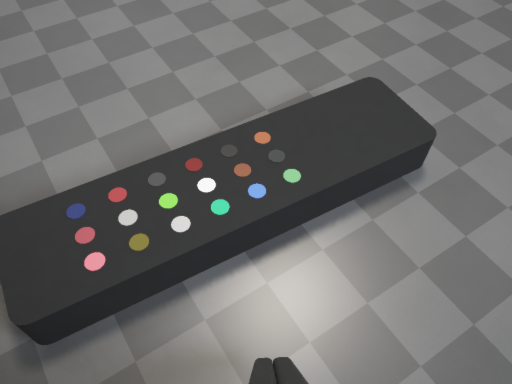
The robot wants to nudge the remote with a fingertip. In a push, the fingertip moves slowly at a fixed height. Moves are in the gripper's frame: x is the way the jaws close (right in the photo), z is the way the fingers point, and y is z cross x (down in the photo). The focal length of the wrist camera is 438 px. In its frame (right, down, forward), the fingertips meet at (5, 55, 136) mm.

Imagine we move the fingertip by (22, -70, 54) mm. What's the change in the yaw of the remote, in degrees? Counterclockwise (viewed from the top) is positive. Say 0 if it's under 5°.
16

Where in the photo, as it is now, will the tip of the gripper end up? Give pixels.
(309, 155)

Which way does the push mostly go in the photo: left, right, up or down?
up

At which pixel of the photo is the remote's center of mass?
(234, 188)
